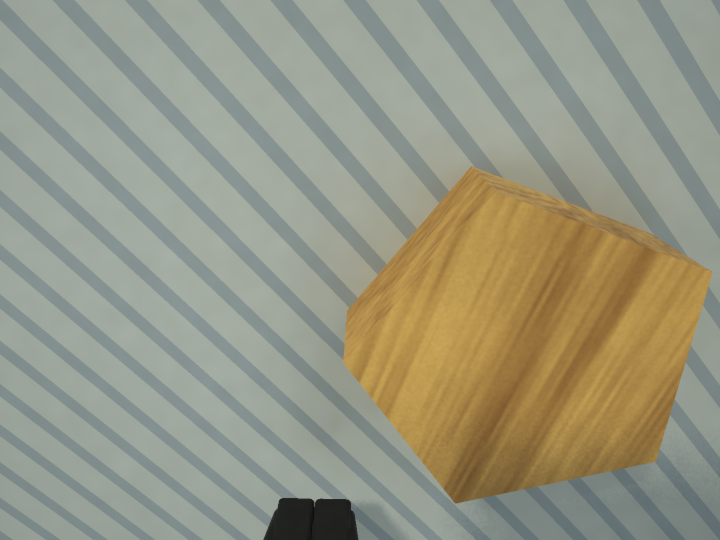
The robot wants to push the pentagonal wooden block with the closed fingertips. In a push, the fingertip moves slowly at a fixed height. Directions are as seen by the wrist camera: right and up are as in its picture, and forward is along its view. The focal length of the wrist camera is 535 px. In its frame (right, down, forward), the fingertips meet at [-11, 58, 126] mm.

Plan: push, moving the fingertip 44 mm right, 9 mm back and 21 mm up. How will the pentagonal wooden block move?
It slides, and turns counterclockwise by about 30° (seen from above).
